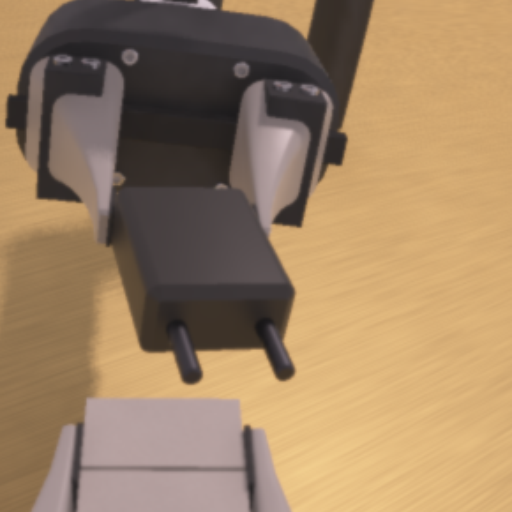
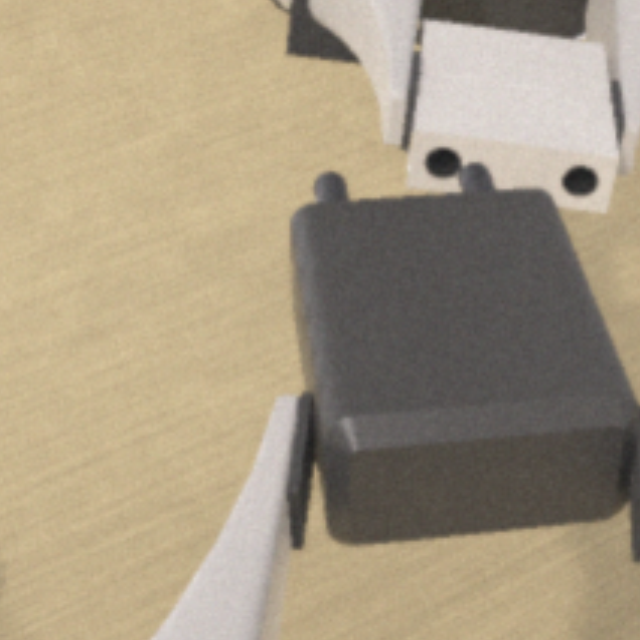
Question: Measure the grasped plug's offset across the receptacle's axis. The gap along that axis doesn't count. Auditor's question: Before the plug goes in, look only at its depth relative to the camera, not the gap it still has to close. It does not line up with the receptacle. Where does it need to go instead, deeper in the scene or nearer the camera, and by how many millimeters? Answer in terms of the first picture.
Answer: Deeper in the scene, 0.9 mm
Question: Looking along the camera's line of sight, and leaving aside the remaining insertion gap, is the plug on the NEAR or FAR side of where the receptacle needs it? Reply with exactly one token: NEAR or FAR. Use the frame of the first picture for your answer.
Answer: NEAR
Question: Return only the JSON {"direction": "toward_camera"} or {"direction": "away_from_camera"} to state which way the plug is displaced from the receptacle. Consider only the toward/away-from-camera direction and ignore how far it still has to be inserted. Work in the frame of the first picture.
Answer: {"direction": "toward_camera"}
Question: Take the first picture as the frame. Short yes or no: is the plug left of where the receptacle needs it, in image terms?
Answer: No
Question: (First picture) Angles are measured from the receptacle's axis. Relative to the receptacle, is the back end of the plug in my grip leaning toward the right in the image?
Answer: No
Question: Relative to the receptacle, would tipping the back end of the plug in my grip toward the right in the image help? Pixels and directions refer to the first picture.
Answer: Yes
